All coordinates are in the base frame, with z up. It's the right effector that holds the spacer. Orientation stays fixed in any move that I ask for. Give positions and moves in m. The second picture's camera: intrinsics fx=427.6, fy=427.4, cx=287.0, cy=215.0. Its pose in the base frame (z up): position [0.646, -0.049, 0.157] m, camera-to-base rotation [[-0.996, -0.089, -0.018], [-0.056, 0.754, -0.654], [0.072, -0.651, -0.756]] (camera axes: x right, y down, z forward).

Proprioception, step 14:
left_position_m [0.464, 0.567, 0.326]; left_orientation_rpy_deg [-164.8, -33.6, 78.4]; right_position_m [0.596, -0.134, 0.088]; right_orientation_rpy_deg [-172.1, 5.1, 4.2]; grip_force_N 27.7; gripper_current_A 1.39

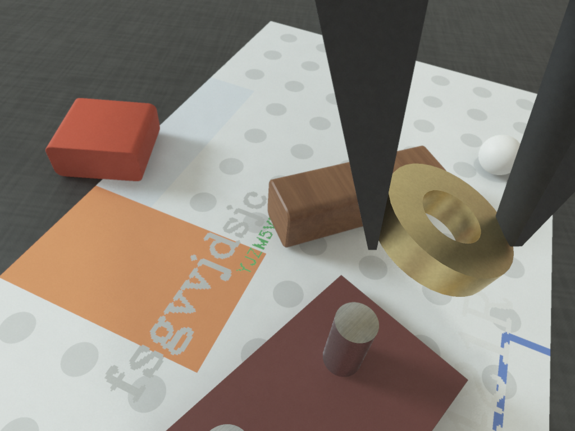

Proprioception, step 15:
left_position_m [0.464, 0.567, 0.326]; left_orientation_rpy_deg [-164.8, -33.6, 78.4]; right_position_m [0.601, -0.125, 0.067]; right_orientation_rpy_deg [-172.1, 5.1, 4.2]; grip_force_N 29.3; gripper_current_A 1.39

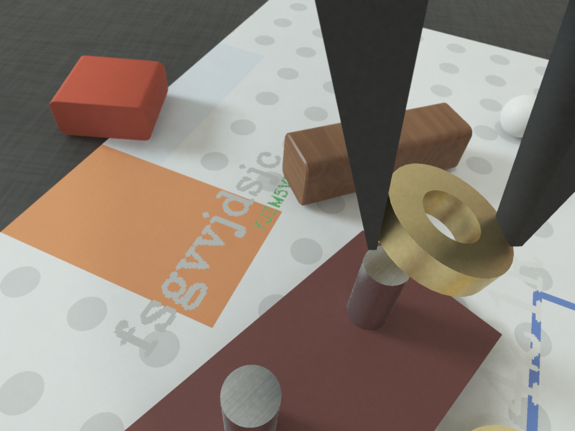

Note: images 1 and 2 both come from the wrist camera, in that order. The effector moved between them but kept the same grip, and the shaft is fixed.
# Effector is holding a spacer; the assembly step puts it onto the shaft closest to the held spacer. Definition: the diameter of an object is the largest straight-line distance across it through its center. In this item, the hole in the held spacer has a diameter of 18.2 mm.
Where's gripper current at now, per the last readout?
1.39 A
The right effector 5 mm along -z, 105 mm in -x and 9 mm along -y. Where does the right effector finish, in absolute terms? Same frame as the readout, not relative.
[0.496, -0.134, 0.062]
